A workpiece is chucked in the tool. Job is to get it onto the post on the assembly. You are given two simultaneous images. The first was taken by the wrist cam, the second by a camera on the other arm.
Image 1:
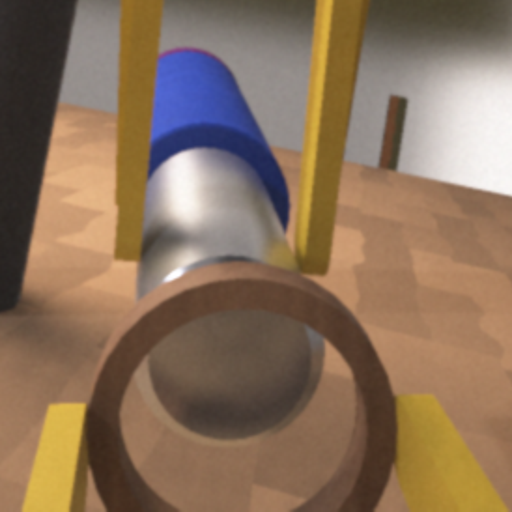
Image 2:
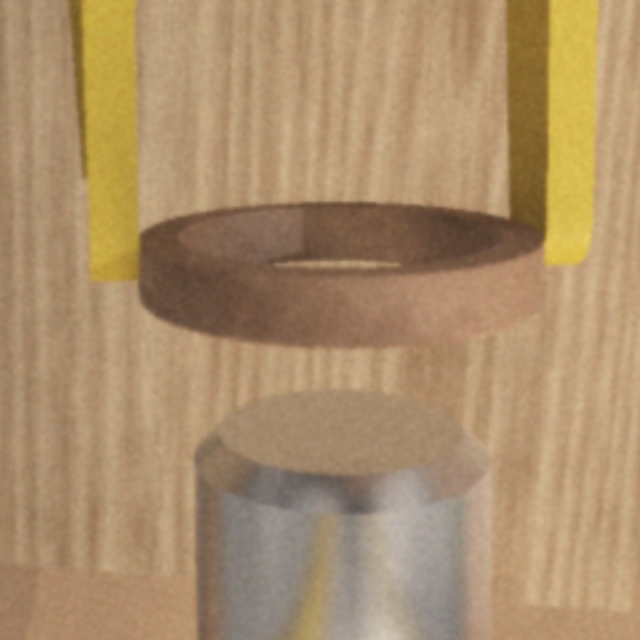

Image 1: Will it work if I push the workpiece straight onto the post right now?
Yes. It's lined up and straight, so slide it straight on.
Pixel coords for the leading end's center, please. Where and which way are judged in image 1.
(238, 407)
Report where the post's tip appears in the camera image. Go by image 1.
(229, 359)
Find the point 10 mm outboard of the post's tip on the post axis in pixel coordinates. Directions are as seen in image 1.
(237, 404)
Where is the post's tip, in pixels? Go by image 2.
(340, 427)
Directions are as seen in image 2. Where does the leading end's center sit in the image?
(339, 294)
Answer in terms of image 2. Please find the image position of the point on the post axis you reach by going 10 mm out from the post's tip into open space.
(339, 303)
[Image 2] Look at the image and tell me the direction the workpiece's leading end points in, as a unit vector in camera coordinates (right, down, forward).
[0.01, 1.00, 0.05]
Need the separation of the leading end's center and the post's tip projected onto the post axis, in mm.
10.7 mm
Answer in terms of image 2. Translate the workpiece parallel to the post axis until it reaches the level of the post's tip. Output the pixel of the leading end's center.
(340, 428)
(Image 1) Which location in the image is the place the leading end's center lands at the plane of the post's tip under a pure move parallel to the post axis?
(230, 358)
